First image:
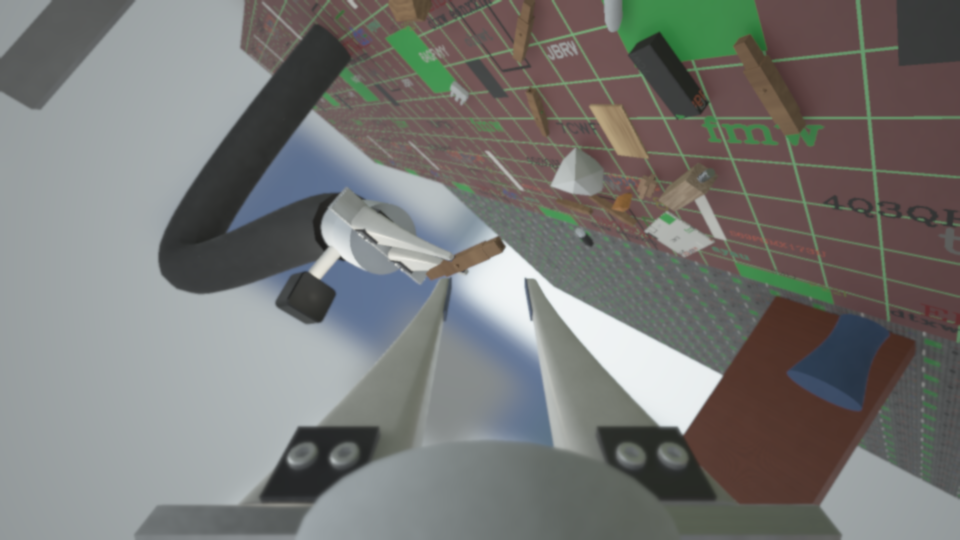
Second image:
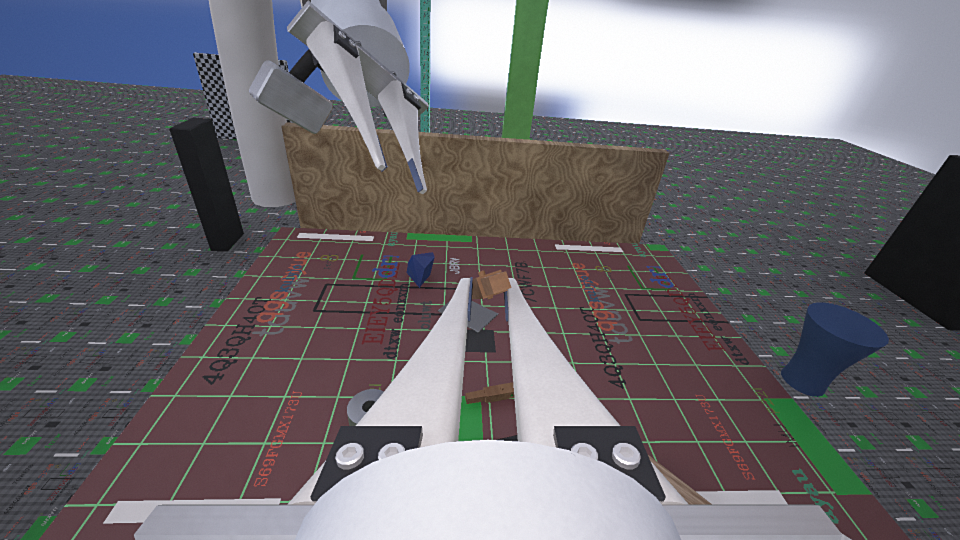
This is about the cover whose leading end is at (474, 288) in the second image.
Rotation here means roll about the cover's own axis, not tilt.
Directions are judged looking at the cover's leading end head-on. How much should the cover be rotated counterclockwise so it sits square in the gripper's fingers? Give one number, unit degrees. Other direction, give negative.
+19
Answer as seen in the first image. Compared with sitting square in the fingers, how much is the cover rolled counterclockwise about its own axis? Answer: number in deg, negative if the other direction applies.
-19
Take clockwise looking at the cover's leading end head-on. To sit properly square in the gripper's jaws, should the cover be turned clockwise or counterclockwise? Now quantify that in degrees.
counterclockwise, 19°
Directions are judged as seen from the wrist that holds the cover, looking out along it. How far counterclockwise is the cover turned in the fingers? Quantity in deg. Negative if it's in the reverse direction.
+19
